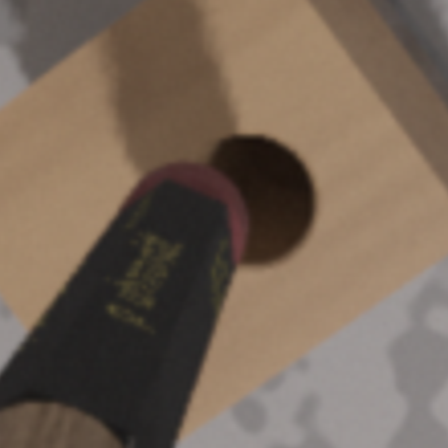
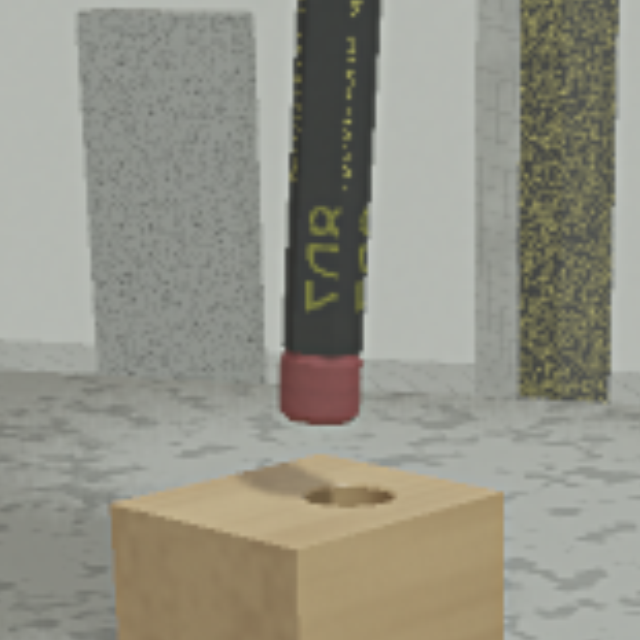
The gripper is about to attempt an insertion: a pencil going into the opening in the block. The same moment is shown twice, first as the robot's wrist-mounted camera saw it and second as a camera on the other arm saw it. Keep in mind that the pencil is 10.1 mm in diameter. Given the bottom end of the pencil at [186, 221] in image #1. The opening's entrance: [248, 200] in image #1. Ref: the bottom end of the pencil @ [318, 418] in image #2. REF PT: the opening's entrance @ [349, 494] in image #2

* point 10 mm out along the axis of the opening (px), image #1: [231, 222]
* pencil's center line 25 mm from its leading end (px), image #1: [149, 292]
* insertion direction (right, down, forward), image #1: [0.12, -0.11, 0.99]
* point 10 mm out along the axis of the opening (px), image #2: [347, 416]
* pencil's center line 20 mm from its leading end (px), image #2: [326, 254]
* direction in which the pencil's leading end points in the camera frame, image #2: [-0.08, 0.94, 0.34]
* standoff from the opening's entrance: 10 mm
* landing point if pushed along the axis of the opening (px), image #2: [320, 496]
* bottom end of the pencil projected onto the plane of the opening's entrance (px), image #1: [205, 200]
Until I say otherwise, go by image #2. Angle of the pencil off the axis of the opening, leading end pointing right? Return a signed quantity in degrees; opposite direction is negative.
-4.2
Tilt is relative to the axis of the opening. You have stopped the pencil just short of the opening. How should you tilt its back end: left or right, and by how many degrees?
Left, 4.2°
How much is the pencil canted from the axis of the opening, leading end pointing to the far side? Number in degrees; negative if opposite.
-0.6
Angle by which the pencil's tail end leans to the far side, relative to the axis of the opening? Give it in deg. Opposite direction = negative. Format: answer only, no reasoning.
0.6
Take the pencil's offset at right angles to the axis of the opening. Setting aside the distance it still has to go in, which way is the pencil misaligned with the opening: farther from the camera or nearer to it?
Nearer
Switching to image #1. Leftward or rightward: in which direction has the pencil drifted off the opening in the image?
Leftward
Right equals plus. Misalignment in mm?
-4 mm
